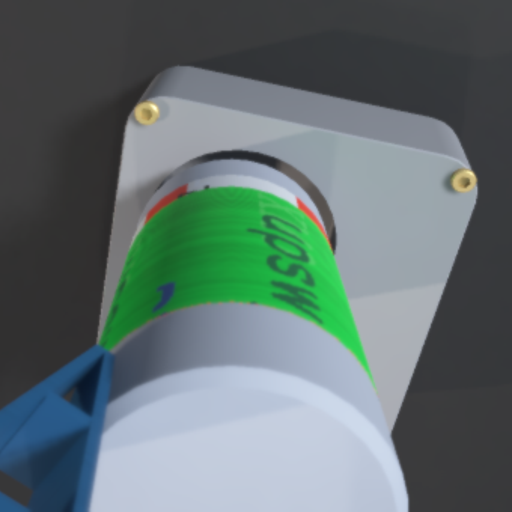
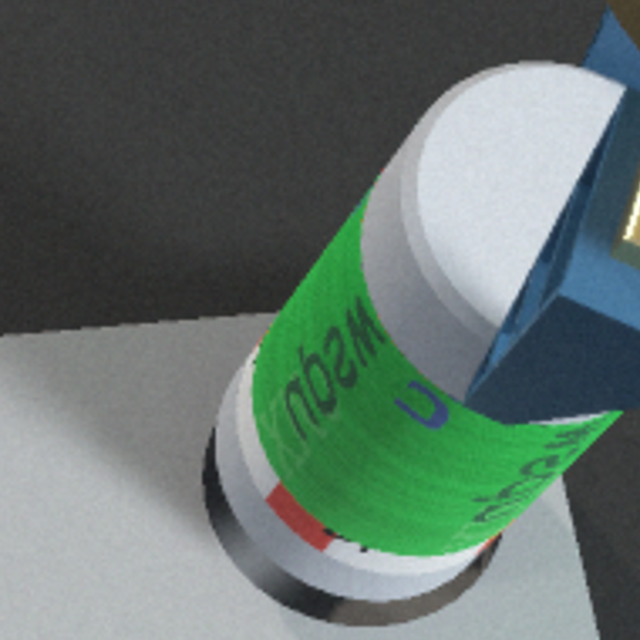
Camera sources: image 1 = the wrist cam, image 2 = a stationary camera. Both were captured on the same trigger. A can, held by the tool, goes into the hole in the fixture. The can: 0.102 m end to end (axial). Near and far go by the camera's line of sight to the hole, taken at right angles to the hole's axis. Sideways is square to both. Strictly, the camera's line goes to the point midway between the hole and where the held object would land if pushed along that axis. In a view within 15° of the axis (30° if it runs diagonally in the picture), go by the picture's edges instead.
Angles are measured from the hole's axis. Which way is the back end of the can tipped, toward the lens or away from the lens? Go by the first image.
Toward the lens
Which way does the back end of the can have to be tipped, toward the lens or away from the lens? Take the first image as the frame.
Away from the lens
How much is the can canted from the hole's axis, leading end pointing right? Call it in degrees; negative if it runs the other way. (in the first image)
-4.9
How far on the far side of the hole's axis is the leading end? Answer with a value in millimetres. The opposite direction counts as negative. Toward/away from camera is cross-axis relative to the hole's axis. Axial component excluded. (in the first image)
0
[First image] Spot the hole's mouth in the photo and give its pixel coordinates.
(239, 238)
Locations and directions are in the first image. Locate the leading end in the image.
(230, 248)
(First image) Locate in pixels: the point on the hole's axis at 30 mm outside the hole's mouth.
(227, 299)
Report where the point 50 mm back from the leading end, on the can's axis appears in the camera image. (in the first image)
(230, 344)
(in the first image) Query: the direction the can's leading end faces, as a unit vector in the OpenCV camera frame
[0.00, -0.28, 0.96]
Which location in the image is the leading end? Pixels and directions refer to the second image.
(355, 463)
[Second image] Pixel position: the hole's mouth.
(355, 486)
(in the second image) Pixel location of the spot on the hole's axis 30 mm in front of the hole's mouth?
(383, 409)
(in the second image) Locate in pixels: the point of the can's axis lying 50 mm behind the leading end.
(453, 349)
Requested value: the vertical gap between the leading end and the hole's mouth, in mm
6 mm
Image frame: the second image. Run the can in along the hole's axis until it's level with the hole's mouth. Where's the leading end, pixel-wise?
(350, 477)
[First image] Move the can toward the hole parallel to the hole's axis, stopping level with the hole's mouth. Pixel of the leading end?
(232, 238)
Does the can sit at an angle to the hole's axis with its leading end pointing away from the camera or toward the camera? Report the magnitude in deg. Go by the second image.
away, 0.3°
